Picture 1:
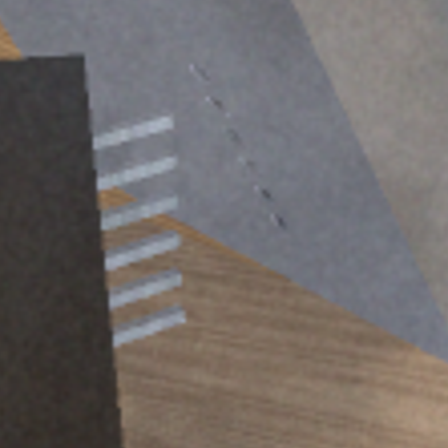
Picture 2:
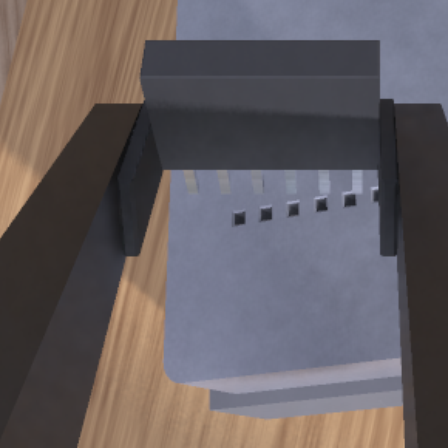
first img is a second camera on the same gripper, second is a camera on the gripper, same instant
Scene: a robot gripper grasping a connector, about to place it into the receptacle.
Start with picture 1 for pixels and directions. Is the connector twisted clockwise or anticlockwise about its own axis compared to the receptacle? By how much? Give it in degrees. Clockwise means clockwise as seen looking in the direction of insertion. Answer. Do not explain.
0°

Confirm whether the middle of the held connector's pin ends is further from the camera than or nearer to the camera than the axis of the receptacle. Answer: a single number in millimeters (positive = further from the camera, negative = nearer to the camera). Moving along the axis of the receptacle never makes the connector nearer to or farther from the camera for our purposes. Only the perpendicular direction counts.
-0.1

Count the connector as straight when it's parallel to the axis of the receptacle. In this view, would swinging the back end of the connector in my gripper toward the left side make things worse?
Yes

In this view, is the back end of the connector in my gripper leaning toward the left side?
Yes

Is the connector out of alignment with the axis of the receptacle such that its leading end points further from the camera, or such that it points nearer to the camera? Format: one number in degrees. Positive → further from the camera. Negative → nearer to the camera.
8

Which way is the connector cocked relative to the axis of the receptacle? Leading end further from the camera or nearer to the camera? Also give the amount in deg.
8° further
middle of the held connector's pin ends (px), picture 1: (175, 218)
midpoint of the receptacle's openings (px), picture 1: (241, 151)
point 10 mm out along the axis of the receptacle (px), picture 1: (184, 211)
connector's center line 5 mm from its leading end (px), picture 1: (136, 230)
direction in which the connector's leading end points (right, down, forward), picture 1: [0.89, -0.20, 0.41]
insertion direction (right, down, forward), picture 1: [0.67, -0.62, 0.40]
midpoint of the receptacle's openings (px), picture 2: (306, 206)
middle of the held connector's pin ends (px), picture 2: (275, 189)
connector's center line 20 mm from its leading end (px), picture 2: (268, 121)
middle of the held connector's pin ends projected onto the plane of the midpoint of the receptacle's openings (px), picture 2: (307, 206)
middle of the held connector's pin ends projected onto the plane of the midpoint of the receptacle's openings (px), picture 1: (240, 150)

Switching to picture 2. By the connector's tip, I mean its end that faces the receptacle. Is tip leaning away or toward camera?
away

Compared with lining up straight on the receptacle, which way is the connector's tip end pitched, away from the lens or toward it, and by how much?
Away from the lens, 15°
